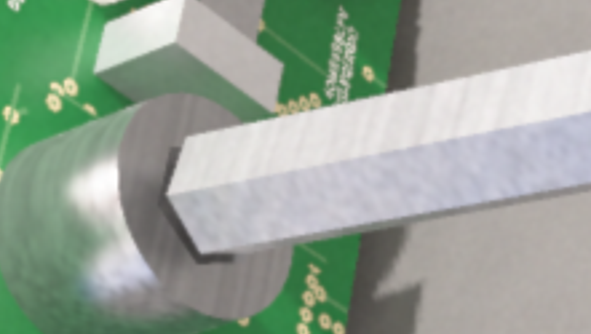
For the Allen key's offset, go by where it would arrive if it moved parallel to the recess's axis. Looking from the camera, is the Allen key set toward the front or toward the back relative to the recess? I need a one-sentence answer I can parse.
It is set toward the front.

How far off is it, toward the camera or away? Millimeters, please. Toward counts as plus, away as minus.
+2.4 mm

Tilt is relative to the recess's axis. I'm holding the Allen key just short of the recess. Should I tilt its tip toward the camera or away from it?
Toward the camera.

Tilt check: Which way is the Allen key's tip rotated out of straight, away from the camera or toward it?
The tip is rotated 5° away from the camera.

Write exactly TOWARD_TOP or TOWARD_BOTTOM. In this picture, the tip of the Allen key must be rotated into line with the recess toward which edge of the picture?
TOWARD_BOTTOM

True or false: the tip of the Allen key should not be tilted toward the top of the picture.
True
